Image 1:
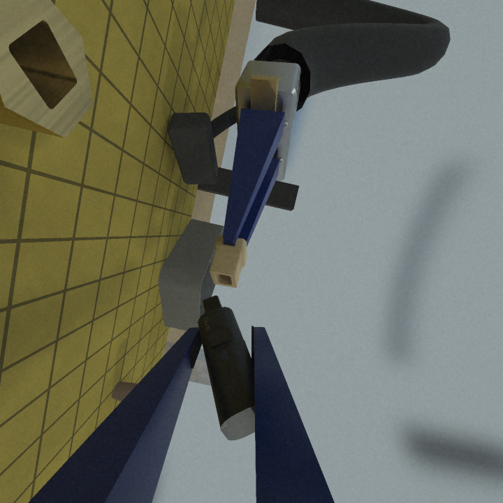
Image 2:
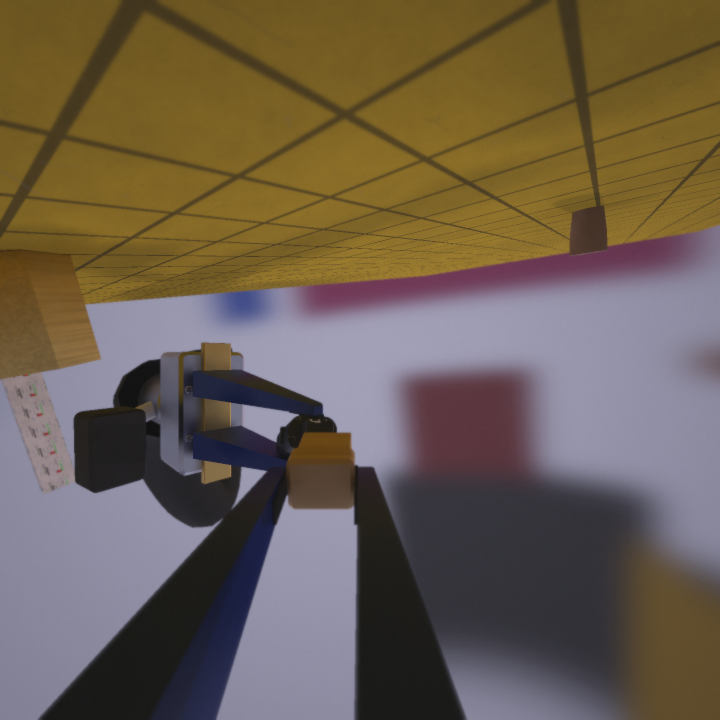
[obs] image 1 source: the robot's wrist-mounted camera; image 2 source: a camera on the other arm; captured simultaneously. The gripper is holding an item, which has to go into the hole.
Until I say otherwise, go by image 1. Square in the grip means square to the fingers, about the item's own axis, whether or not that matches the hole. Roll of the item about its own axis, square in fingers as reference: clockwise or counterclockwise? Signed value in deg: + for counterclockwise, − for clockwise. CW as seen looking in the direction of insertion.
8
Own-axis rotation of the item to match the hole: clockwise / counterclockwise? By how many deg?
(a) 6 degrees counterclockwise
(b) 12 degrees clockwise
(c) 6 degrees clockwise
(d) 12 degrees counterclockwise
c
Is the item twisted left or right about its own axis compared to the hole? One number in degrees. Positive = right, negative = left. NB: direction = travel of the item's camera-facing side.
-6
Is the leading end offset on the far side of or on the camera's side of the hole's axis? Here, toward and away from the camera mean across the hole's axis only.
Camera's side
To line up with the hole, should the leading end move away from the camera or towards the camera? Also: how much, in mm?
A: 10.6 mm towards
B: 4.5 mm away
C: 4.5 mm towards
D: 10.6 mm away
B
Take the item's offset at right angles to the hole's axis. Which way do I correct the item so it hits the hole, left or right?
right
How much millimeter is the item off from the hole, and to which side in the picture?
2.2 mm to the left
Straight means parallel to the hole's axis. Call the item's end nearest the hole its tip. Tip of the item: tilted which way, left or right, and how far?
24° to the left
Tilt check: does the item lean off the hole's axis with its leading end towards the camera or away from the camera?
Away
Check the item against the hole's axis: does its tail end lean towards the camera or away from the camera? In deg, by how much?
30 degrees towards
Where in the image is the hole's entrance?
[223, 279]
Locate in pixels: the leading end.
[212, 304]
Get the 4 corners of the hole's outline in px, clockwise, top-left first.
[214, 273], [230, 276], [231, 285], [217, 282]
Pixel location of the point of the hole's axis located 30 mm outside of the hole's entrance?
[208, 333]
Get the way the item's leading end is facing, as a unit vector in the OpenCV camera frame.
[-0.35, -0.54, 0.76]
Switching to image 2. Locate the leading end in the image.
[320, 428]
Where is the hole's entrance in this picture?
[327, 449]
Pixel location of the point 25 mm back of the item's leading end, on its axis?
[307, 436]
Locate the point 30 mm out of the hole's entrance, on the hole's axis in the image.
[334, 419]
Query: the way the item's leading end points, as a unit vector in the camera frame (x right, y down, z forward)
[0.35, -0.34, -0.87]
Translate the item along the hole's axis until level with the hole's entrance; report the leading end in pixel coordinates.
[315, 447]
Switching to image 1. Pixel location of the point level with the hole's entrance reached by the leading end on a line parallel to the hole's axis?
[220, 275]
